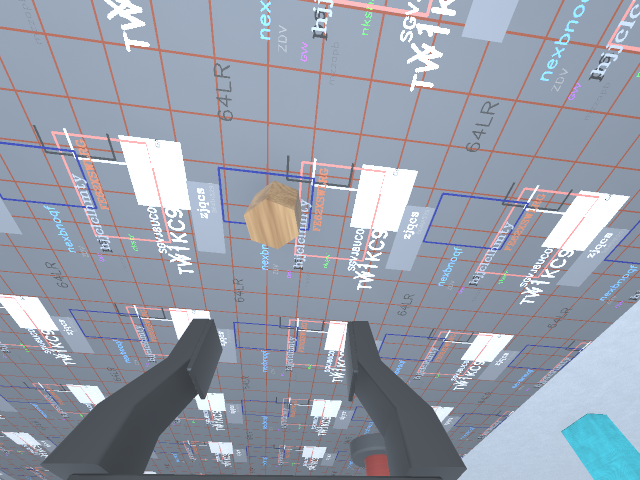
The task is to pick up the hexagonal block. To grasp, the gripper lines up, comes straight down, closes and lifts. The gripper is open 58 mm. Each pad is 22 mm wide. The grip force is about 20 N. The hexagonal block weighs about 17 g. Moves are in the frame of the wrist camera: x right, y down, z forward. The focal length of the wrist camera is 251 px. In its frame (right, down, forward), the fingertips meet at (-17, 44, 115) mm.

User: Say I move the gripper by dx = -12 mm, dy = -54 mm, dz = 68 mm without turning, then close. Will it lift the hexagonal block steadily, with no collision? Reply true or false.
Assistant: true

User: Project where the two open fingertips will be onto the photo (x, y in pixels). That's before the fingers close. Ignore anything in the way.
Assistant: (239, 225) and (319, 227)

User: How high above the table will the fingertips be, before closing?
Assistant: 13 mm

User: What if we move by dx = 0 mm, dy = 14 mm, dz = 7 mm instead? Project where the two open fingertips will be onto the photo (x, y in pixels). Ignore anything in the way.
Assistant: (224, 357) and (344, 359)

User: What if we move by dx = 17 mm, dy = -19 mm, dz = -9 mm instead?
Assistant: (251, 297) and (388, 300)
